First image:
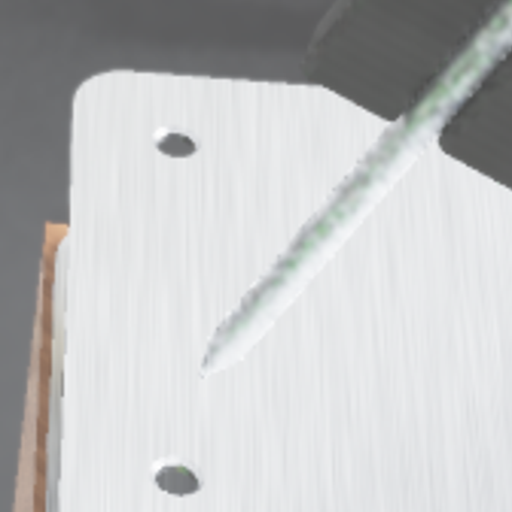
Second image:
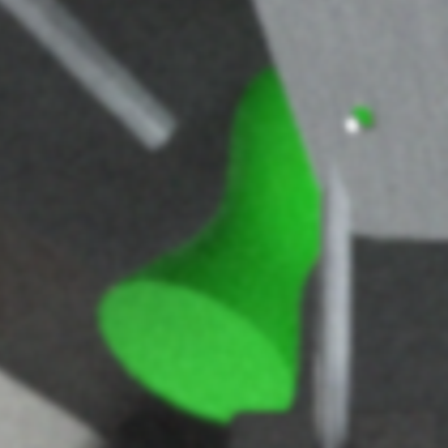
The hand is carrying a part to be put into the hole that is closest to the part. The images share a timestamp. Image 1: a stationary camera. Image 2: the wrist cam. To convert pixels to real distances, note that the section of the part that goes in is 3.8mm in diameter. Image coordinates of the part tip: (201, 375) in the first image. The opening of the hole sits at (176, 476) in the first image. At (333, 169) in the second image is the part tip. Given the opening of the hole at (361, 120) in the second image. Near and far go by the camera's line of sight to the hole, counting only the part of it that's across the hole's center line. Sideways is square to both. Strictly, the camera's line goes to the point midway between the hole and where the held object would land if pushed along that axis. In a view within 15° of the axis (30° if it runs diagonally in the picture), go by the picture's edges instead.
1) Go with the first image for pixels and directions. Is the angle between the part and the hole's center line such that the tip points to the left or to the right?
left

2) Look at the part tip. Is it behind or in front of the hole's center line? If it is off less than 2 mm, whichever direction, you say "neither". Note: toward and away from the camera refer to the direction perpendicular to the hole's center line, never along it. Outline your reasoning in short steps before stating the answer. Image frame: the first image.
The first image: tip at (201, 375), hole at (176, 476)
The second image: tip at (333, 169), hole at (361, 120)
Let g be the gap along the axis, d the offset away from the first image's camera, and s the offset to the right in the first image
s ≈ 0.8 mm
In the first image it looks 10.4 mm out along the axis: 0.67 g + 0.74 d = 10.4
In the second image it looks 8.0 mm out along the axis: 0.67 g - 0.63 d - 0.39 s = 8.0
Solving: g = 13.8 mm, d = 1.5 mm
Final answer: neither

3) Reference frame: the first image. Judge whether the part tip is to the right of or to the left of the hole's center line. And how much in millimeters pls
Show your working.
Tip at (201, 375), hole at (176, 476)
Gap along the axis ≈ 13.8 mm
Pushed straight in, it lands at (186, 467)
Its miss has a component of 8.0 px to the right
Scale that way ≈ 10.12 px/mm
Offset = 8.0 / 10.12 = 0.8 mm
Final answer: right, 0.8 mm

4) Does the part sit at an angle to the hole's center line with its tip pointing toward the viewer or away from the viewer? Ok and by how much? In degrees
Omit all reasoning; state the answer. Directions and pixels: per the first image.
away, 6 deg
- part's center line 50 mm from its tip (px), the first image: (449, 87)
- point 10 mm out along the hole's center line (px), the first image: (187, 410)
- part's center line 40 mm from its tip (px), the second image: (331, 400)
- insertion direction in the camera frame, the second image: [0.35, -0.75, 0.56]
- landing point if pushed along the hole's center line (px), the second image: (365, 112)
